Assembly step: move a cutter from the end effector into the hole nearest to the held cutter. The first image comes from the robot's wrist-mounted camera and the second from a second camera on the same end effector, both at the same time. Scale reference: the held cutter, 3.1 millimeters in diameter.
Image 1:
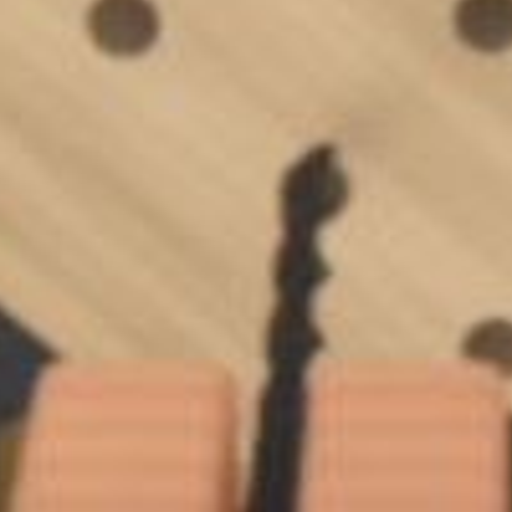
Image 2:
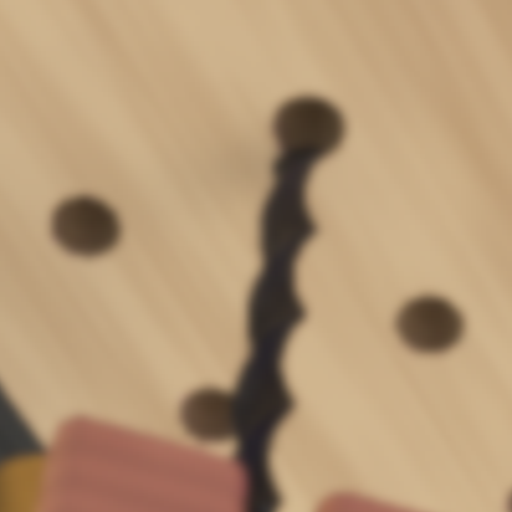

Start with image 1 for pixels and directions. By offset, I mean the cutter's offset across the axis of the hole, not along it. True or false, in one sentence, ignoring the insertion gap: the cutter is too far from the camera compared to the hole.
False, it is not too far from the camera.
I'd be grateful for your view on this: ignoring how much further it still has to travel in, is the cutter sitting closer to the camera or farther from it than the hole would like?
closer
